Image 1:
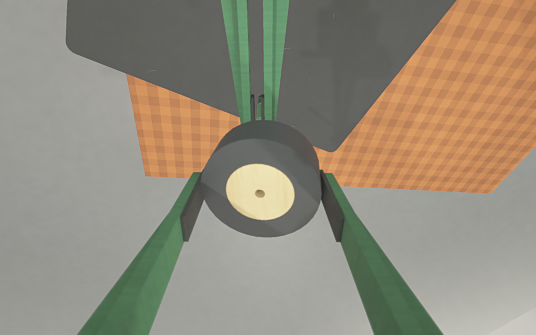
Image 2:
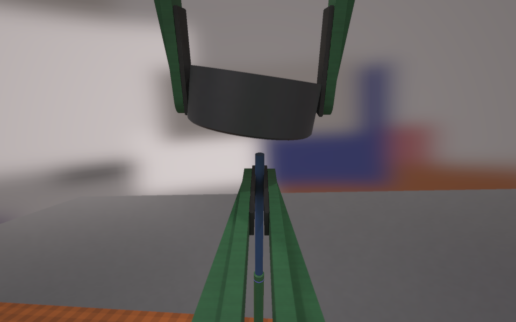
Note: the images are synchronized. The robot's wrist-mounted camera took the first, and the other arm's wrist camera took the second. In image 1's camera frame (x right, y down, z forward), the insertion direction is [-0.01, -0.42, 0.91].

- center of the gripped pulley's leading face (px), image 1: (265, 168)
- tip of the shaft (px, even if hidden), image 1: (258, 158)
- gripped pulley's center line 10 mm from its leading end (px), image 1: (263, 180)
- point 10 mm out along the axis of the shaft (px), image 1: (257, 166)
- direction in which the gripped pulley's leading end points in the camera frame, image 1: [0.12, -0.52, 0.85]
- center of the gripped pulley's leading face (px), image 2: (250, 124)
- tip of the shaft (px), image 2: (259, 154)
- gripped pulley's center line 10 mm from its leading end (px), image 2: (253, 100)
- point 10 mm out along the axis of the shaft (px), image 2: (259, 132)
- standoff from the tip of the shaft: 13.1 mm
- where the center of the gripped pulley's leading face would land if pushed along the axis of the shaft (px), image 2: (250, 154)
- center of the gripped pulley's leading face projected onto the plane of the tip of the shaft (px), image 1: (265, 158)

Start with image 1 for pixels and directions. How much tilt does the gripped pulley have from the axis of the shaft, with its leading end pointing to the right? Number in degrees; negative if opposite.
8

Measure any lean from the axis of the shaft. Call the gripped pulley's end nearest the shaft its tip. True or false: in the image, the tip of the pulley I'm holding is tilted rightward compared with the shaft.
True

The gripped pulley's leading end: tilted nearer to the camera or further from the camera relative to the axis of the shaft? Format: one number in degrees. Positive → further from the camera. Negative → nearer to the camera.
-7

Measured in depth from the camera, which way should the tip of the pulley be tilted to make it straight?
Away from the camera

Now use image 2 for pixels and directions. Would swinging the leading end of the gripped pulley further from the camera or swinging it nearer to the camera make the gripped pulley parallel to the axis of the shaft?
further

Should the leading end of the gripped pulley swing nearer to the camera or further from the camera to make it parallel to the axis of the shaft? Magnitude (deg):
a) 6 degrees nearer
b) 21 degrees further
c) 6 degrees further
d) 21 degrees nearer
c
